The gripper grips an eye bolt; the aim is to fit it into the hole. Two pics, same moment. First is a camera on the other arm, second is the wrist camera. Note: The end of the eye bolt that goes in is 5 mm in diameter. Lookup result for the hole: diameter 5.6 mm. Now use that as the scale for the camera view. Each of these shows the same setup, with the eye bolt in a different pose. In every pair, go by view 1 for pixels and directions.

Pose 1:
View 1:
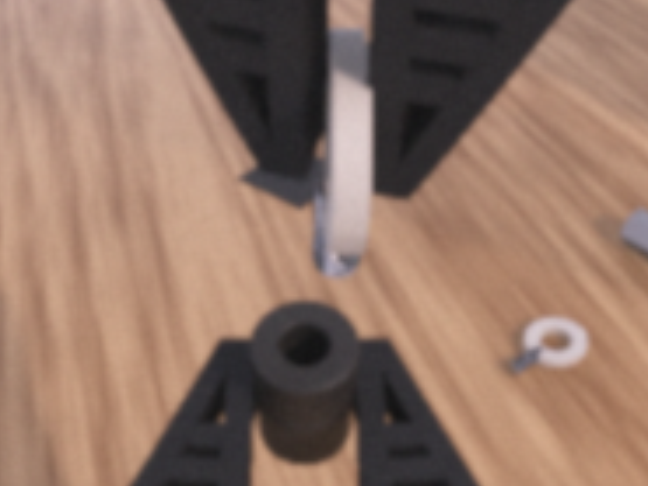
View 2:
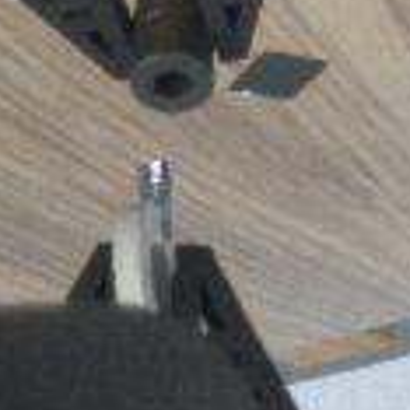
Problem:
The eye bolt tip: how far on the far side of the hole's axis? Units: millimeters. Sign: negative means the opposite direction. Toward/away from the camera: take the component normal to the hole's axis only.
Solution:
3

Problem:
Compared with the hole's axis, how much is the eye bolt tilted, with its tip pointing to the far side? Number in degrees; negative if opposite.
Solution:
1.3
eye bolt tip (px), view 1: [336, 259]

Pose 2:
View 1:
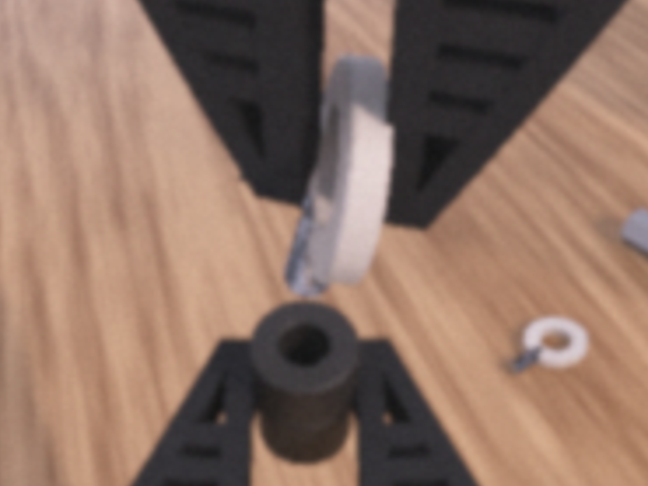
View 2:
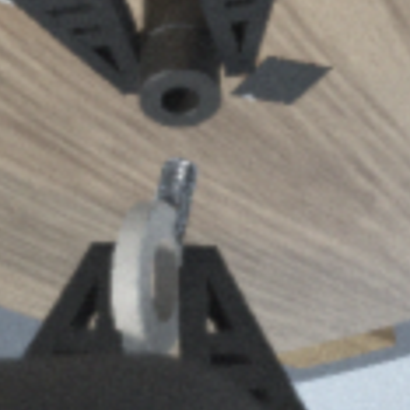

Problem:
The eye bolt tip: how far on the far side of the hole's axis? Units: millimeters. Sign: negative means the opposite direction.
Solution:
1

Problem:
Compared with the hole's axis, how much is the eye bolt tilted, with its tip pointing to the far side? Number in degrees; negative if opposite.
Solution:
3.1
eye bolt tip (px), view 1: [306, 277]

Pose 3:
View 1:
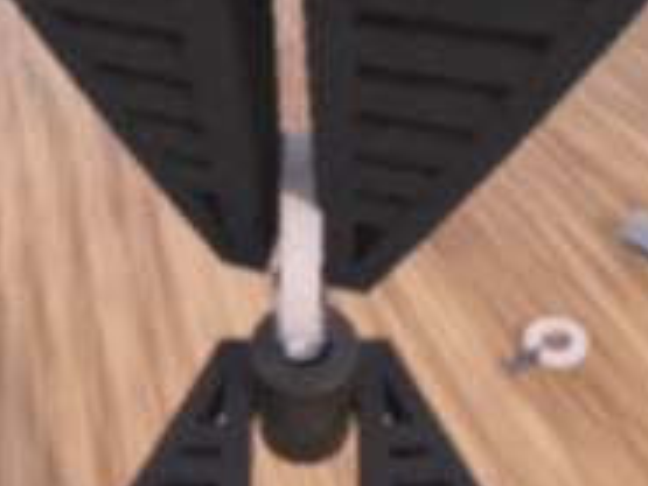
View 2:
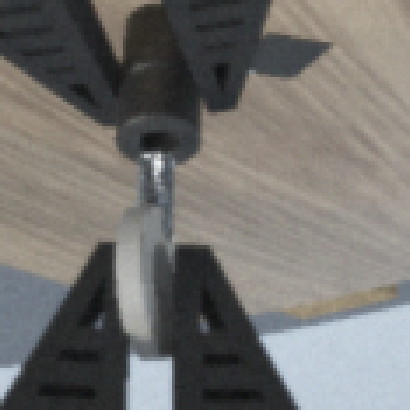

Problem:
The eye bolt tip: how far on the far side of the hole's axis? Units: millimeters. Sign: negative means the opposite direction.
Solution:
-2

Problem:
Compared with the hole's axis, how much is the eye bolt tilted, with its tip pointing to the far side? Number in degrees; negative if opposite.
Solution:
-1.0
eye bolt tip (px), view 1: [299, 339]

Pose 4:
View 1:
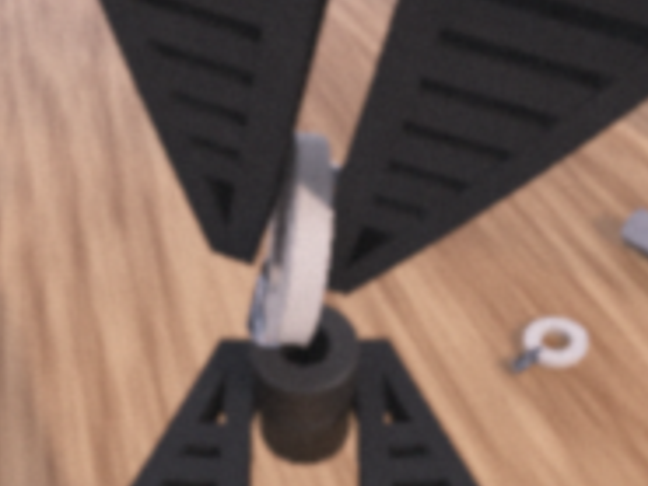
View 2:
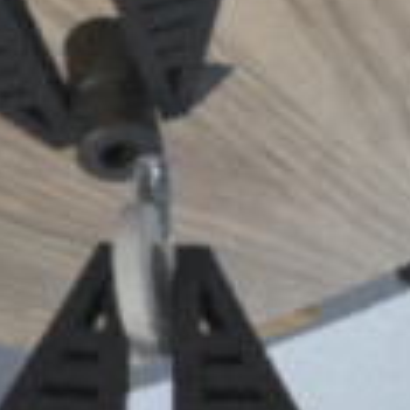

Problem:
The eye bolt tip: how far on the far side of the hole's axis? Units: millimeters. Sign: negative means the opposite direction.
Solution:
1

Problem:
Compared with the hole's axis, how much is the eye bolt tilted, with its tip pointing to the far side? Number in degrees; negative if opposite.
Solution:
3.6
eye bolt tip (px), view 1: [268, 326]

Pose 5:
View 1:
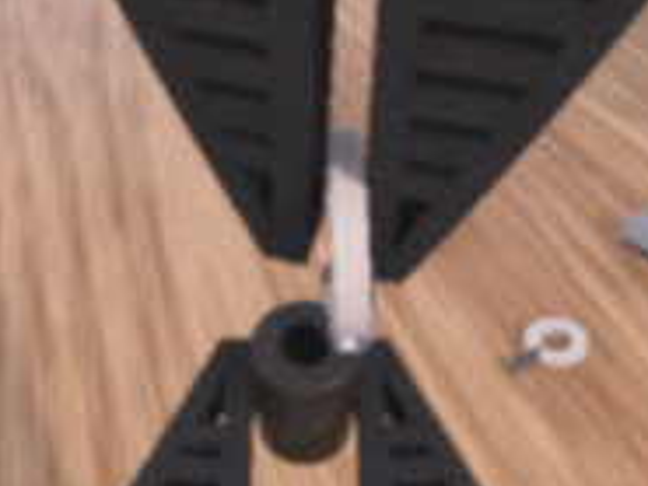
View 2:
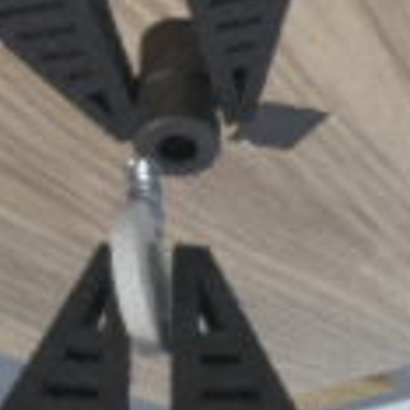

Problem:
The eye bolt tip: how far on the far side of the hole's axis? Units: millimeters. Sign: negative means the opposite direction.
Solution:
-1

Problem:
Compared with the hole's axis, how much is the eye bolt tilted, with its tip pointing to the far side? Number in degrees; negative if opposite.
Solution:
-0.4
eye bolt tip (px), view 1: [349, 334]

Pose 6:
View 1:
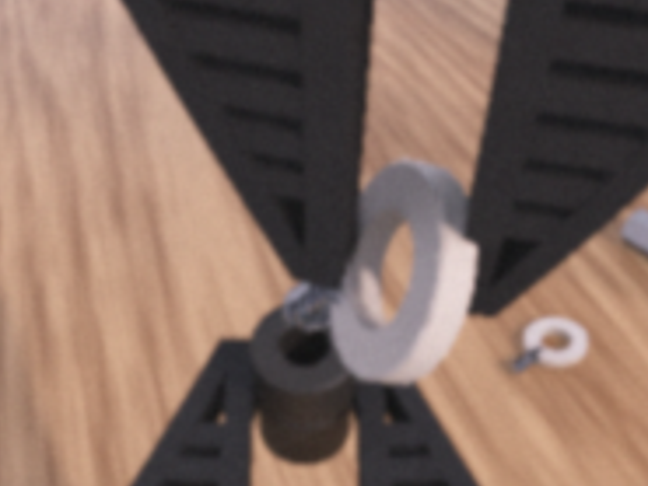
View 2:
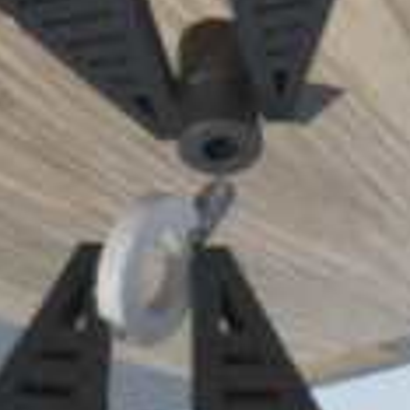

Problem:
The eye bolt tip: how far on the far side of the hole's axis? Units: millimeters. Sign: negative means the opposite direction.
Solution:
0

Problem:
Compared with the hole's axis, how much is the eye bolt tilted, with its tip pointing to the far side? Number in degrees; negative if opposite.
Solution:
20.8
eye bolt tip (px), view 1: [304, 307]
